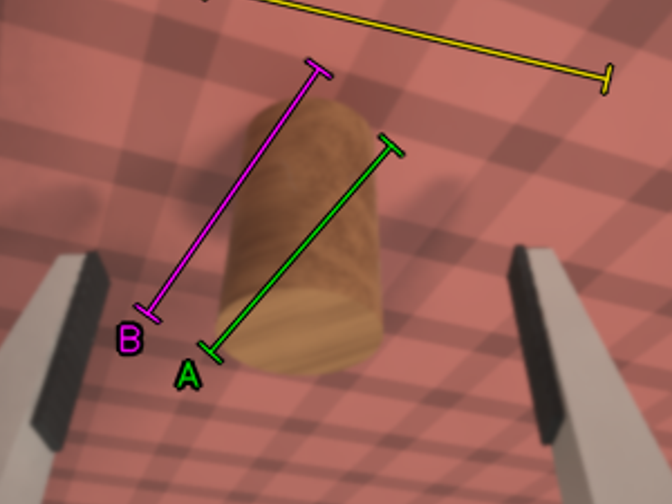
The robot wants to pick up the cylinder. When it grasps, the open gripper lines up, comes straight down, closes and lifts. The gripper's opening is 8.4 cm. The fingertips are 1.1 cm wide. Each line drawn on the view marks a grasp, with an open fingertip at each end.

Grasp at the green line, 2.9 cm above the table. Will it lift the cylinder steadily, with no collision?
Yes
